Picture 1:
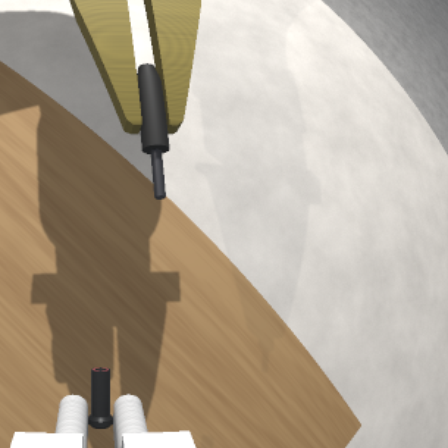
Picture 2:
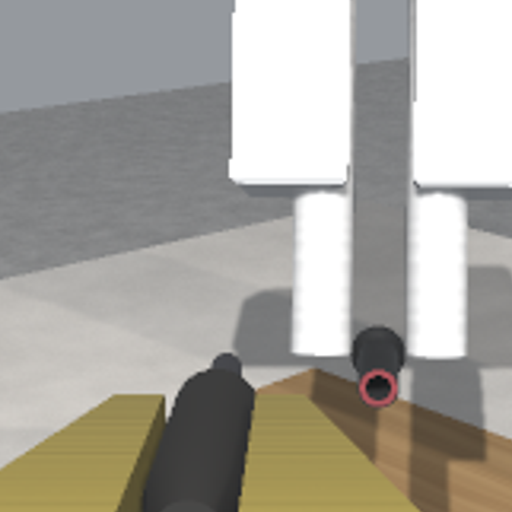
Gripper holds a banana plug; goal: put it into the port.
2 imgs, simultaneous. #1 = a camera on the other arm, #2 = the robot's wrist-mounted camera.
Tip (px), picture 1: (160, 198)
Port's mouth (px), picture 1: (100, 369)
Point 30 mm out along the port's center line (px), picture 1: (100, 293)
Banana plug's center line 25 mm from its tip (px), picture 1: (154, 132)
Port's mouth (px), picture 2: (378, 388)
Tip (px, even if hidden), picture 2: (226, 367)
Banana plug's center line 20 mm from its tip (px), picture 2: (215, 415)
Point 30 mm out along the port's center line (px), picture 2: (378, 448)
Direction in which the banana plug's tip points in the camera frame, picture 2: [0.00, -0.15, 0.99]
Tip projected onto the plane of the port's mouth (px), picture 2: (267, 262)
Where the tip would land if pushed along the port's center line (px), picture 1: (159, 382)
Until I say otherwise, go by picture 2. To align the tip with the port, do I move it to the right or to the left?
Right
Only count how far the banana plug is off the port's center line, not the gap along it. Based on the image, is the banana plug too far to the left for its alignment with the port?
Yes
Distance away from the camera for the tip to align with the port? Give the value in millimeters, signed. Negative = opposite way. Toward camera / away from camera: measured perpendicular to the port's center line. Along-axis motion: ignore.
20
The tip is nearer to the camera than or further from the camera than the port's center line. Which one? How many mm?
20 mm nearer
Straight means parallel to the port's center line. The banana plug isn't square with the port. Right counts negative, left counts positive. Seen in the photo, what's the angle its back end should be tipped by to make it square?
3°
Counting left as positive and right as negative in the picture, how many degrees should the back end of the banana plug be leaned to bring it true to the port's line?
3°
